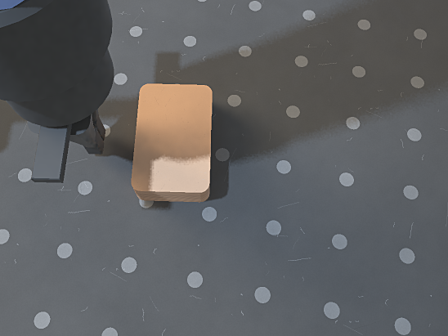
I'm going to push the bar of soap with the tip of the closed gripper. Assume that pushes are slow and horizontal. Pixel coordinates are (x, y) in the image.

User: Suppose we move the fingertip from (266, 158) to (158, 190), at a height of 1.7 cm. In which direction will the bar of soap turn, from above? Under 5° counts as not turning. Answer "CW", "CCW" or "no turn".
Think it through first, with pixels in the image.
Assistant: In the image, it goes mostly left.
The center of mass is at (174, 142).
The push's line passes below the center of mass.
Pushing left, below the center of mass, turns it clockwise.
Answer: CW
